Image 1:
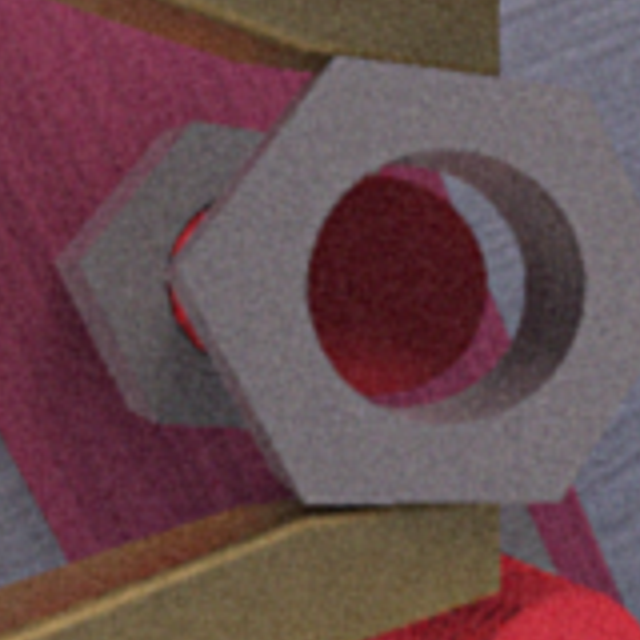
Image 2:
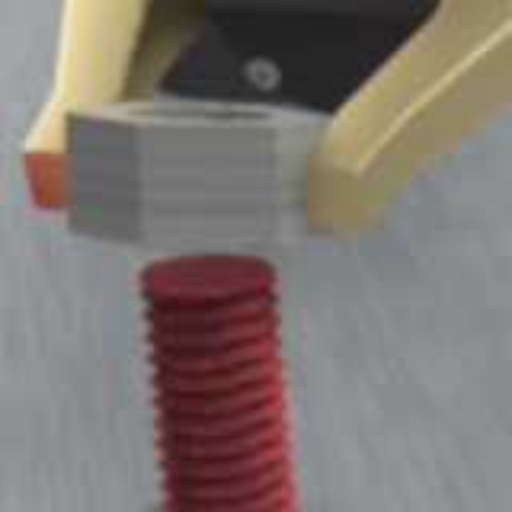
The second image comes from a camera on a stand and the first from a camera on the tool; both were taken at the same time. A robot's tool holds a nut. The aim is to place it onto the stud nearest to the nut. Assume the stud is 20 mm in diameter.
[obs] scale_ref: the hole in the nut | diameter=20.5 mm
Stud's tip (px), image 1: [385, 286]
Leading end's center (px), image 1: [405, 286]
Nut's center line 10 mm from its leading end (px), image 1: [431, 286]
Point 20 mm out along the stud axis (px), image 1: [470, 289]
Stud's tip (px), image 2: [206, 268]
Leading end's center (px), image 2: [203, 234]
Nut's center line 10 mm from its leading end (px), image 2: [201, 164]
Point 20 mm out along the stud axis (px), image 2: [193, 129]
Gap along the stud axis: 5 mm
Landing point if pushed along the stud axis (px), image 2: [206, 268]
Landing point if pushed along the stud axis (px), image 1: [386, 285]
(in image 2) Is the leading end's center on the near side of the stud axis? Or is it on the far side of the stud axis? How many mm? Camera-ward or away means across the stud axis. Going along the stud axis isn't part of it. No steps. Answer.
0 mm
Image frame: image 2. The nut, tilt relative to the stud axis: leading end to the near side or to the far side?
Near side
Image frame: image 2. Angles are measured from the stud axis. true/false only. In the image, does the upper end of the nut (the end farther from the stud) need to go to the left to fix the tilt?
true
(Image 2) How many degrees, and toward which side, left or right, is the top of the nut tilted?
4 degrees, right
